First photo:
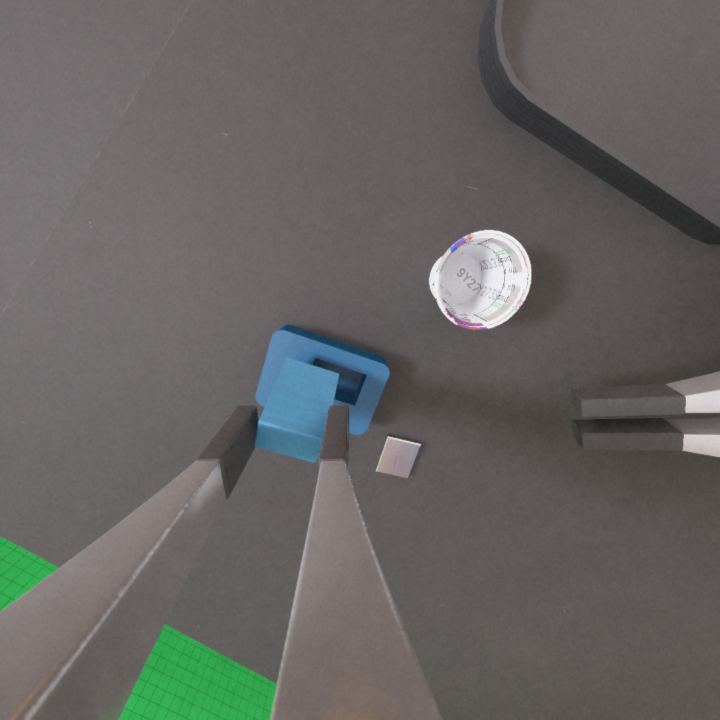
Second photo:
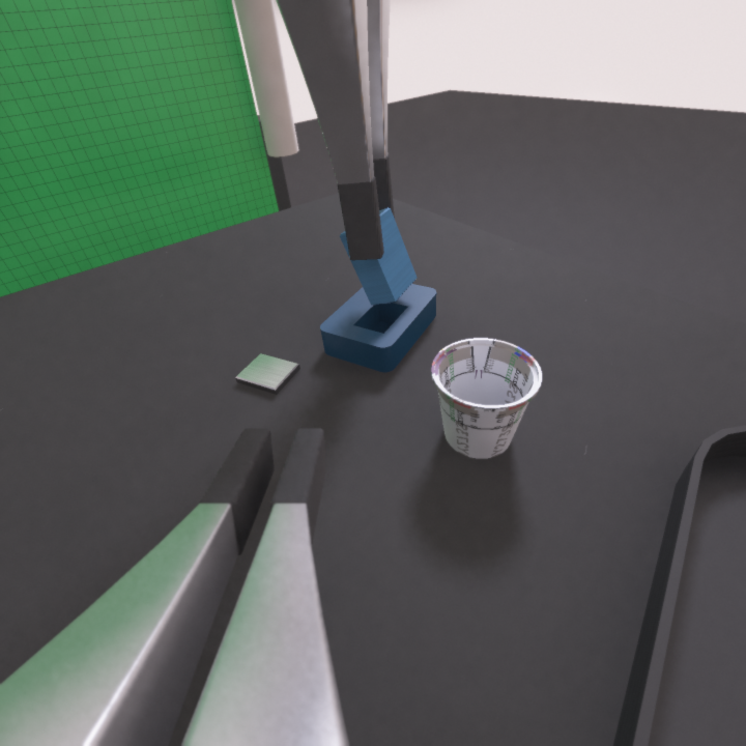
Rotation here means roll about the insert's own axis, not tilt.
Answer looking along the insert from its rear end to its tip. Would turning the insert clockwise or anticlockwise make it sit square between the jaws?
Anticlockwise

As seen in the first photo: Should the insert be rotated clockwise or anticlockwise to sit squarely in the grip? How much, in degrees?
Anticlockwise, 19°

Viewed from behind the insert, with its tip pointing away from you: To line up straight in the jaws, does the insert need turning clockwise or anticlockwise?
Anticlockwise
